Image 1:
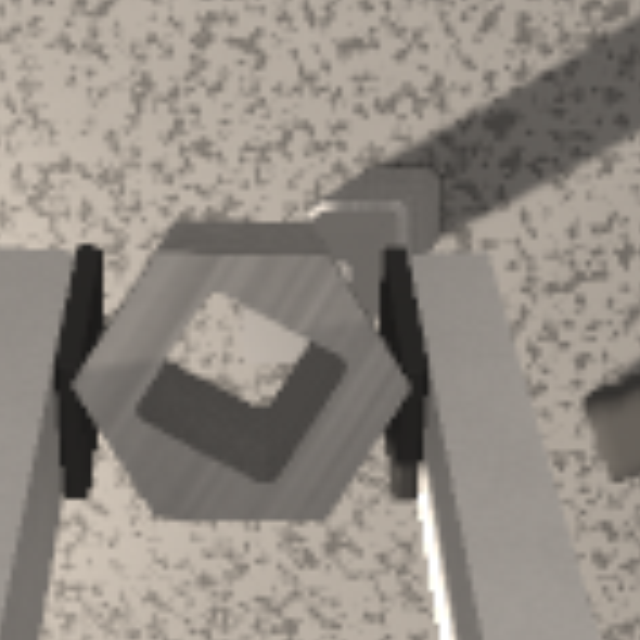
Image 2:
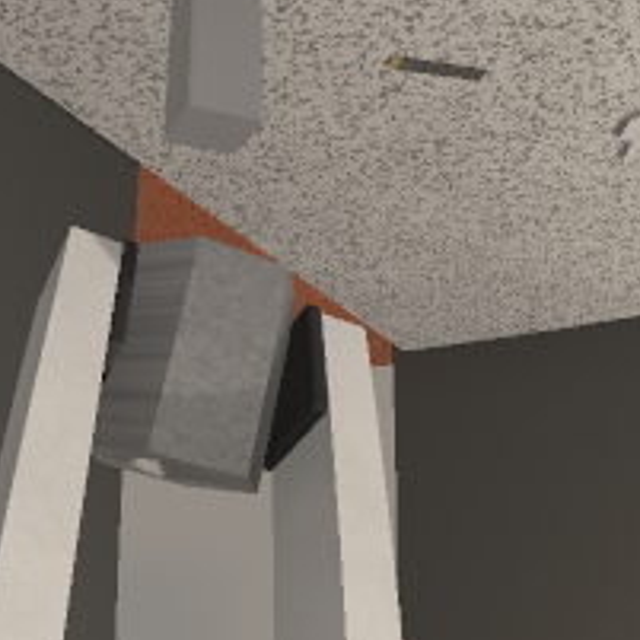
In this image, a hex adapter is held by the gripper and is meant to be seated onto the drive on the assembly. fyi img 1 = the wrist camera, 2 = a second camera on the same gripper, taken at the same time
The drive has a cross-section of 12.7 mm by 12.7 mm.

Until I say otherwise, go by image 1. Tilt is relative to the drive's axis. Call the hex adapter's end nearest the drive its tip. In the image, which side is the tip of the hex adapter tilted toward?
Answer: Left

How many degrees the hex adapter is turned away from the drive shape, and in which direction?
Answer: 30° clockwise

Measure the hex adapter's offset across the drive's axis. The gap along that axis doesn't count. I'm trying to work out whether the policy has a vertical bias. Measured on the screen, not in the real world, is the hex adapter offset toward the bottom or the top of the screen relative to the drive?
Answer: Top

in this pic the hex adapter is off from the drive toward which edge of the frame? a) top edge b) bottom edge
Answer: a

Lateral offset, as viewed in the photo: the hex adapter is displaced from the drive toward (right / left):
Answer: Left
